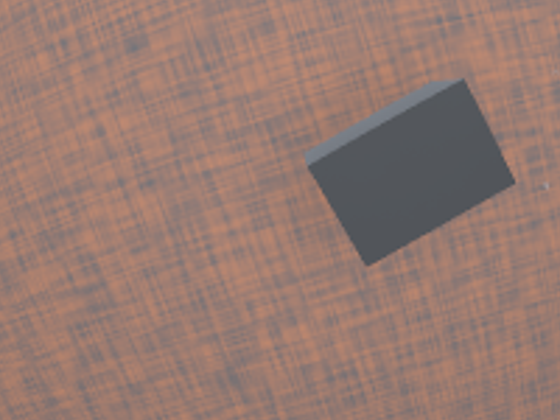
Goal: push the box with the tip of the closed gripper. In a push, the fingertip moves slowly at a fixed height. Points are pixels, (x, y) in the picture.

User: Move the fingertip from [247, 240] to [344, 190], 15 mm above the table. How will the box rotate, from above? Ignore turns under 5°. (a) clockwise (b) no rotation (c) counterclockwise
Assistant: b

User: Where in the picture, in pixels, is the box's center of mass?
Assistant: [402, 165]

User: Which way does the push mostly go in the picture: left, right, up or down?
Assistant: right
